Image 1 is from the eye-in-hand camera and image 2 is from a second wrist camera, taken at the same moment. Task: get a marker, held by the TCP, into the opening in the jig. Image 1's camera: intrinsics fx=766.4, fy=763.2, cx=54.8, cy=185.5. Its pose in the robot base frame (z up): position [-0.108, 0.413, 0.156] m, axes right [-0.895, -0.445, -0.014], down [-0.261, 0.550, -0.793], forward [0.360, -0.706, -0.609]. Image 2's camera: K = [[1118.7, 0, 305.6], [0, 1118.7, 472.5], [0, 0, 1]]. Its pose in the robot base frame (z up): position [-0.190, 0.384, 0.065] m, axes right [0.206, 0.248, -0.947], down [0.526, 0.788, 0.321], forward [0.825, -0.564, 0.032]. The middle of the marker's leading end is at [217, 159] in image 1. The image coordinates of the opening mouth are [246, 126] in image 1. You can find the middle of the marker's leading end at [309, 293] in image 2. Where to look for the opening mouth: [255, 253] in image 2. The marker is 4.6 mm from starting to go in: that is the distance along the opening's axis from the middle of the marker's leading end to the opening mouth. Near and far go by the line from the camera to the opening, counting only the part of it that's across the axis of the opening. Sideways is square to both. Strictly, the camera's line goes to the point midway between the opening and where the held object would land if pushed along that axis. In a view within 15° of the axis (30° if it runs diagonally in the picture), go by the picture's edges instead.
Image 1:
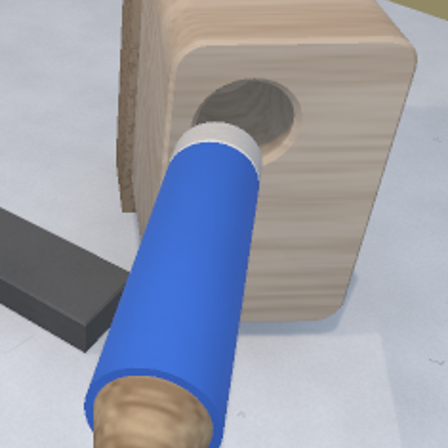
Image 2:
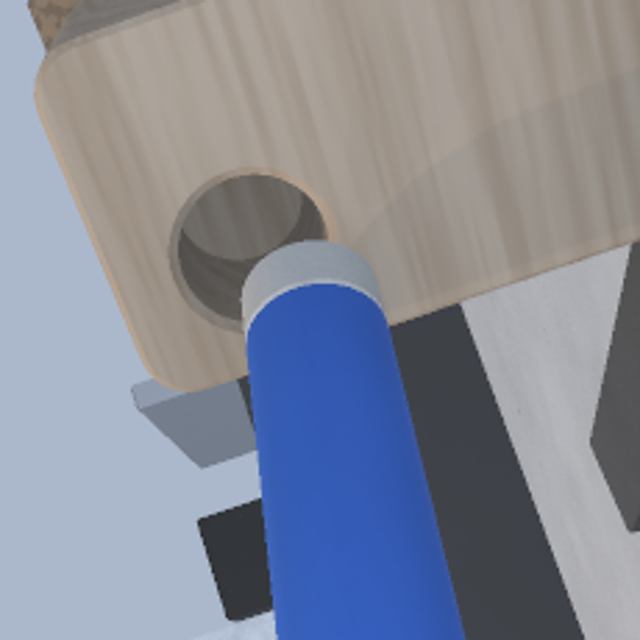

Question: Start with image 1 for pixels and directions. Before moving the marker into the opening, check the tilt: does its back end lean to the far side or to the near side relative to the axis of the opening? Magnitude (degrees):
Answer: 13° to the near side
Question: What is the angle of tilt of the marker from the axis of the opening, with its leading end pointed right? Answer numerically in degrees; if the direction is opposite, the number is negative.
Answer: 13
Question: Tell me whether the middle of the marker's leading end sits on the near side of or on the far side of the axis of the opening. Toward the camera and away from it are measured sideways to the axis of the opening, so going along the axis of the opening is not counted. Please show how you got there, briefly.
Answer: Image 1: leading end at [217, 159], opening at [246, 126]
Image 2: leading end at [309, 293], opening at [255, 253]
Let g be the gap along the axis, d the offset away from image 1's camera, and s the offset to the right in image 1
s ≈ -7.7 mm
In image 1 it looks 4.4 mm out along the axis: 0.58 g + 0.81 d + 0.03 s = 4.4
In image 2 it looks 5.4 mm across the axis (right is positive): 0.91 d - 0.41 s = 5.4
Solving: g = 4.5 mm, d = 2.5 mm
Answer: far side
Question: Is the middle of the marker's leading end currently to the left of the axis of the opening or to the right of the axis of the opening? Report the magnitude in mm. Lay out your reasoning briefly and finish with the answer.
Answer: Leading end at [217, 159], opening at [246, 126]
Gap along the axis ≈ 4.6 mm
Pushed straight in, it lands at [213, 147]
Its miss has a component of 37.4 px left
Scale that way ≈ 4.86 px/mm
Offset = 37.4 / 4.86 = 7.7 mm
Answer: 7.7 mm left
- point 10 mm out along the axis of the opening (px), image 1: [256, 153]
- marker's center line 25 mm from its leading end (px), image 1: [201, 223]
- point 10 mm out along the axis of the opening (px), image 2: [262, 276]
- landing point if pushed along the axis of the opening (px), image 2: [305, 282]
